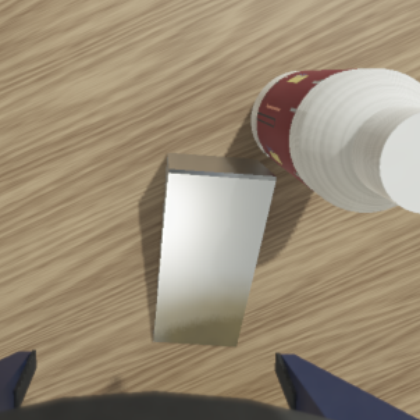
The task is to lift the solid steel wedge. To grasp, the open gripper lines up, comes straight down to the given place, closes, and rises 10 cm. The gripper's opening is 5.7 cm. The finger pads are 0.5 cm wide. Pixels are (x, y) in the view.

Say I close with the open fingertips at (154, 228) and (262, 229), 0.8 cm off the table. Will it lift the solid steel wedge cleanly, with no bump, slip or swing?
Yes
